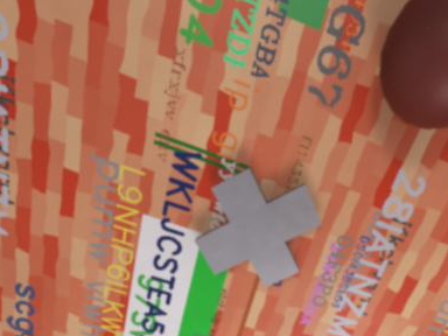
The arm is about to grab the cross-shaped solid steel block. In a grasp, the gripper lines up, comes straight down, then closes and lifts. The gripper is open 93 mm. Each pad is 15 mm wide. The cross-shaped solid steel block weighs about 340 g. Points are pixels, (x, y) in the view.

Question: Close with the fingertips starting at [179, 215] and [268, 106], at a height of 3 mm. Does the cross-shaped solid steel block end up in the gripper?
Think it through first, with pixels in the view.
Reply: Way in: clear.
The fingers overlap it by 8 mm from their tips.
They only catch its edge, so the first finger pushes it aside.
Answer: No.
